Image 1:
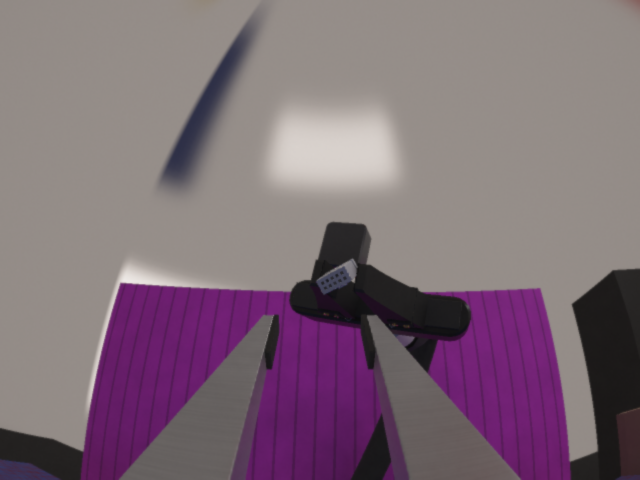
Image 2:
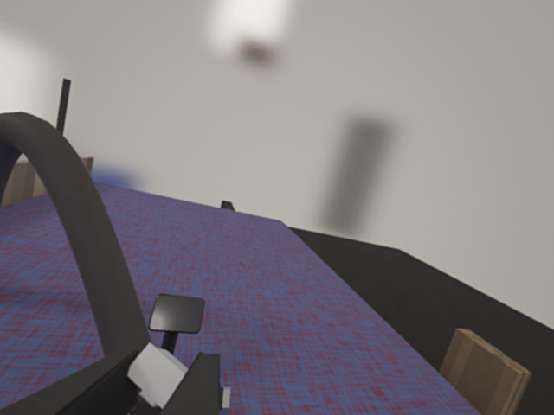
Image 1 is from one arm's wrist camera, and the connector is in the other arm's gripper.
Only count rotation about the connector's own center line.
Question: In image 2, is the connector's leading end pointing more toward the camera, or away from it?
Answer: Away
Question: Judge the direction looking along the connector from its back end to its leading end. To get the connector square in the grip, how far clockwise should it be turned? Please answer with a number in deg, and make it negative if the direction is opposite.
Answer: -32
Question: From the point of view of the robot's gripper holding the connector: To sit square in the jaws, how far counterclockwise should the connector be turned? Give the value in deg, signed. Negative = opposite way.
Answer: 32
